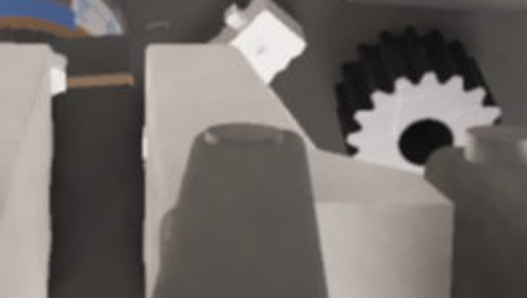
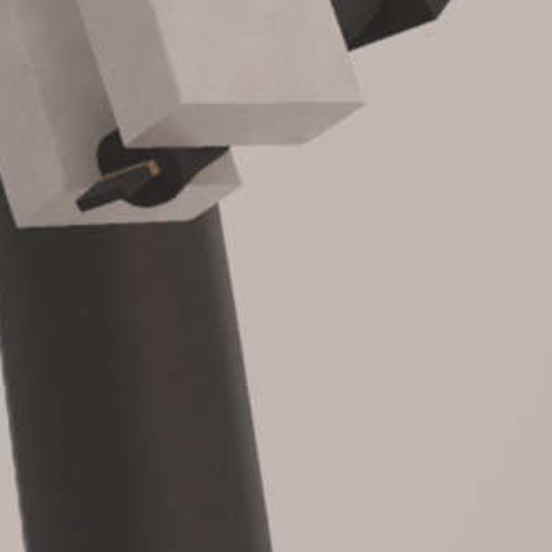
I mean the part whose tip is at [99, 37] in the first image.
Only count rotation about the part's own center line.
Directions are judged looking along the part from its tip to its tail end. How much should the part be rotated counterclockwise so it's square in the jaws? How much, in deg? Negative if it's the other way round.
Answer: 12

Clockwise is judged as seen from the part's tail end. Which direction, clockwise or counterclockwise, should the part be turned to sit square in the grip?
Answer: Clockwise

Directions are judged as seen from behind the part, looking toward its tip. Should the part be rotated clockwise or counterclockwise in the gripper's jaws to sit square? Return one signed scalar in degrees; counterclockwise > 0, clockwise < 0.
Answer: -12

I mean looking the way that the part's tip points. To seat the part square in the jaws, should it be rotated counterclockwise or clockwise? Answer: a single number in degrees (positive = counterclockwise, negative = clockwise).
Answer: -12

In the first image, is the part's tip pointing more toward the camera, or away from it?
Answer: Away
